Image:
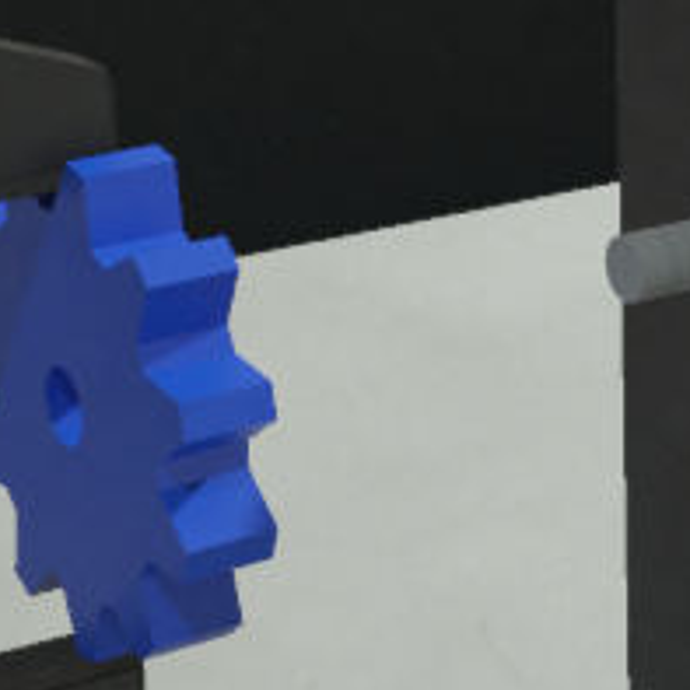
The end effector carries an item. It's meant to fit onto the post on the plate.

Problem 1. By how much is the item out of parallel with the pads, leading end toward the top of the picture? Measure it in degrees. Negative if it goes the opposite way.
0
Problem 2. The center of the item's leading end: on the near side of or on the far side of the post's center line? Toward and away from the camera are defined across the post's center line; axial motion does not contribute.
far side
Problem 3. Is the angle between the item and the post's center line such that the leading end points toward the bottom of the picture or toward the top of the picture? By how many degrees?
1° up
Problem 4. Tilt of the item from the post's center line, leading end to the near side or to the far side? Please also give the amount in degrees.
2° to the far side
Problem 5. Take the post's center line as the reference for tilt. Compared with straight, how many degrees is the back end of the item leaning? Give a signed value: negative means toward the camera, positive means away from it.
-2°
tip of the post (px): (623, 269)
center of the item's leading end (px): (152, 384)
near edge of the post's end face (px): (641, 265)
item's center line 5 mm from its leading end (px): (95, 398)
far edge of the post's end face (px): (606, 273)
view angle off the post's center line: 59°
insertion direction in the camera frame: [0.82, -0.12, 0.55]
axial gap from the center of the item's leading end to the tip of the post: 43 mm
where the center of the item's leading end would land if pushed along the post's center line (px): (600, 282)
